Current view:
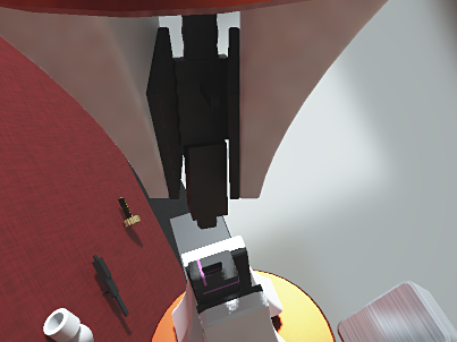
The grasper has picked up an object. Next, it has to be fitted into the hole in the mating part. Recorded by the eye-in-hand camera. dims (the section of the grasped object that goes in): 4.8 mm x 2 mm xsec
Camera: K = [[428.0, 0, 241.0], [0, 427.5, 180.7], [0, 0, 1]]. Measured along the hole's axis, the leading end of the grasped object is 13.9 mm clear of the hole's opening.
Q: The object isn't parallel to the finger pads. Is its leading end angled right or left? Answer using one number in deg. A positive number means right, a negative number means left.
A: 0

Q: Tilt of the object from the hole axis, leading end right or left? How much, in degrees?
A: 10° left

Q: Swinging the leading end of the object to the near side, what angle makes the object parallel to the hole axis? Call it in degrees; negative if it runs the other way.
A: -13

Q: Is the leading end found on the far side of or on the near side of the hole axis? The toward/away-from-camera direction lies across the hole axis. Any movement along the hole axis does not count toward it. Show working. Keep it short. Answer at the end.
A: Leading end at [207, 226], hole at [212, 268]
Gap along the axis ≈ 13.9 mm
Pushed straight in, it lands at [216, 259]
Its miss has a component of 8.2 px to the far side
Scale that way ≈ 3.2 px/mm
Offset = 8.2 / 3.2 = 2.6 mm
Answer: far side
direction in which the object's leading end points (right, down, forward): [-0.01, 0.86, 0.50]
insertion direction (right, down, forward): [0.10, 0.70, 0.71]
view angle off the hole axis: 35°
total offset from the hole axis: 3.0 mm
